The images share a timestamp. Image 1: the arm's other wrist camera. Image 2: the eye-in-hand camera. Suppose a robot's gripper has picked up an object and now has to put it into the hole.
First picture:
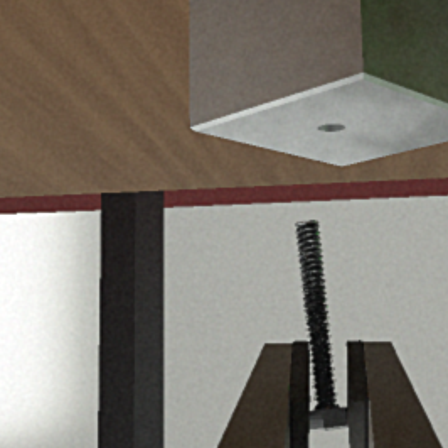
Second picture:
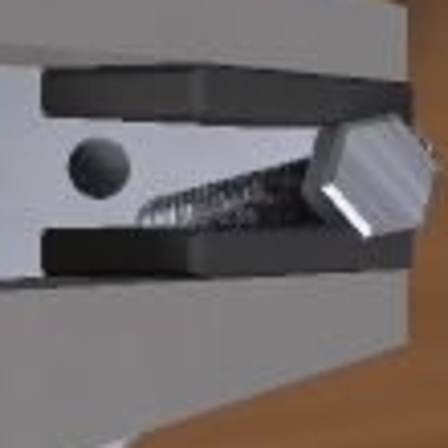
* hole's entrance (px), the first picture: (331, 127)
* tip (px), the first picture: (306, 222)
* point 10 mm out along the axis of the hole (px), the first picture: (333, 189)
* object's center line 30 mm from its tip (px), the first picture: (328, 420)
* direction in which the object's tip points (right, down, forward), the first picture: [-0.11, -0.98, 0.18]
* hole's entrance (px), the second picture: (99, 168)
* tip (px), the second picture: (164, 226)
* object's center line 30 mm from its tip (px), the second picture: (374, 176)
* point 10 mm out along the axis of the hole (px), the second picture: (152, 163)
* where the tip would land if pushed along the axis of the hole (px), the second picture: (81, 228)
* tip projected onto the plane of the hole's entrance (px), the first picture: (304, 126)
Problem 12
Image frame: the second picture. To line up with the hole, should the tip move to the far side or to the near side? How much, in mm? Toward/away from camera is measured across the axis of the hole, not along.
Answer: far side, 1.6 mm
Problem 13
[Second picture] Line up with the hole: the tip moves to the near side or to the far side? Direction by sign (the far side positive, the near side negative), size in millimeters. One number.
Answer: 1.6
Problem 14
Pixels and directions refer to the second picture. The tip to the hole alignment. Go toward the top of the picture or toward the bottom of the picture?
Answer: up
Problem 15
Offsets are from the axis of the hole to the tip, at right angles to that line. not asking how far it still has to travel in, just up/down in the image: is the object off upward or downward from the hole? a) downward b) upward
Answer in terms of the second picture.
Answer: a
